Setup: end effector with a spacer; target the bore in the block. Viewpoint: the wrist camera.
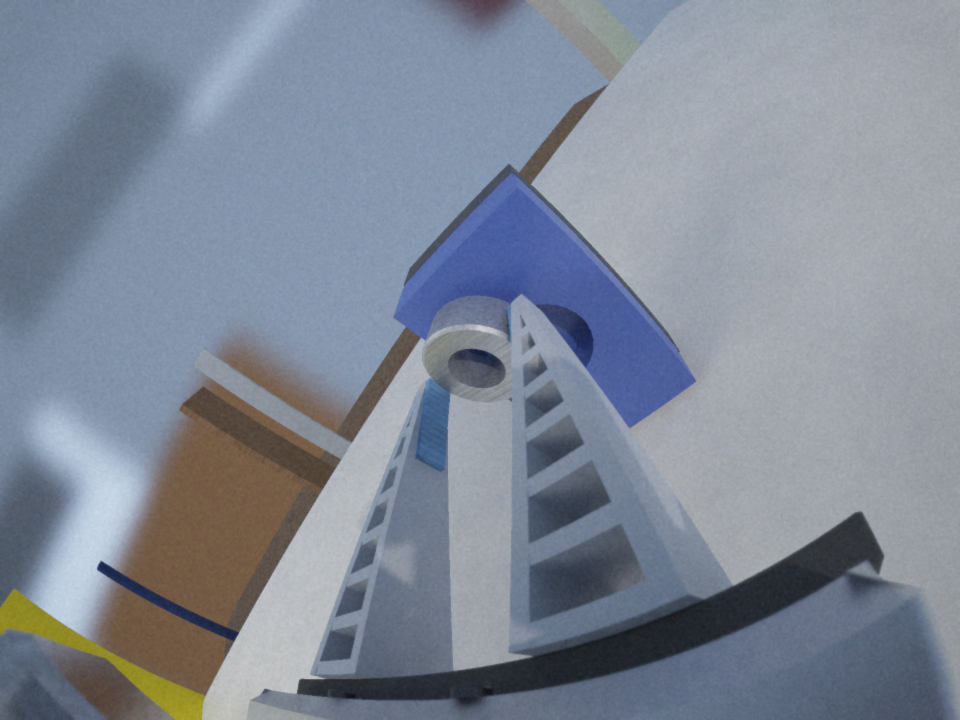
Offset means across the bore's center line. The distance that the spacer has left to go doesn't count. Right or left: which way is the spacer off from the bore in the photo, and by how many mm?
Left, 18.9 mm
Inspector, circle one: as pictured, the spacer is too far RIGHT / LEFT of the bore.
Left
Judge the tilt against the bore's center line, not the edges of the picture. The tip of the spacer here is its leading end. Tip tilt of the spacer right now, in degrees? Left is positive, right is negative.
-11.1°
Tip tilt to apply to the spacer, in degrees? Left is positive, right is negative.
+11.1°
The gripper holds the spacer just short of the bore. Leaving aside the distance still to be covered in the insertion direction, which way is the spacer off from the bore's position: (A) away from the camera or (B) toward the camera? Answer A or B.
B
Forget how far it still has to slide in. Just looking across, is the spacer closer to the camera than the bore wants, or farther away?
closer
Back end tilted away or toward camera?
away
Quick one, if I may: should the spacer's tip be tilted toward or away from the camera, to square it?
Away
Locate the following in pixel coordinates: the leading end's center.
(484, 337)
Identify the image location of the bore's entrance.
(541, 351)
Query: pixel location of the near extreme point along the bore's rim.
(538, 304)
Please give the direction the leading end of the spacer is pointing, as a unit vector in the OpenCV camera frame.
[0.17, -0.73, 0.66]
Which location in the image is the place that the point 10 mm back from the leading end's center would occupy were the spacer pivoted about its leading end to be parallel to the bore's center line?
(484, 355)
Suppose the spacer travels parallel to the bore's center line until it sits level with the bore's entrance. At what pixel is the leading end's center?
(483, 330)
